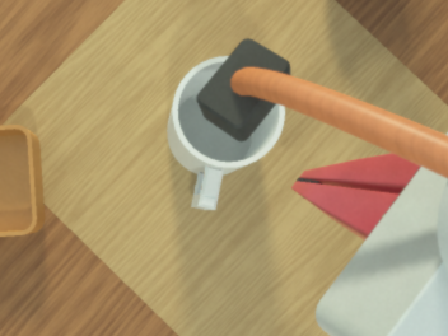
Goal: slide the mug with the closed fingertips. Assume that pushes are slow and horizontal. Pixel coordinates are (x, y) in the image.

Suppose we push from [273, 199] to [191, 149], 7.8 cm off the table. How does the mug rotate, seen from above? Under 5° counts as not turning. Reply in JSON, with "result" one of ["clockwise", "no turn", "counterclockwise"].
{"result": "clockwise"}

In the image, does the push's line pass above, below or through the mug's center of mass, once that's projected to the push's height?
Below it

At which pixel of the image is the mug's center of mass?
[216, 132]
